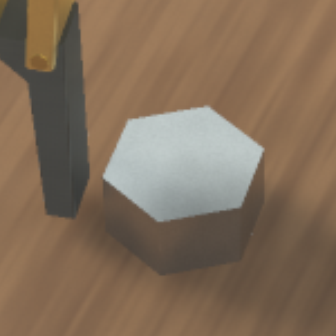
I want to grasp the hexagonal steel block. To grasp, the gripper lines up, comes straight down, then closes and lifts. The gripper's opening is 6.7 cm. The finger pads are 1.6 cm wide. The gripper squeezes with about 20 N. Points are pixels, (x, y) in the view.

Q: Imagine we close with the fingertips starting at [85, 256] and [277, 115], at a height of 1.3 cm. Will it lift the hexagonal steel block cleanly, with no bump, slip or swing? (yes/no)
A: yes
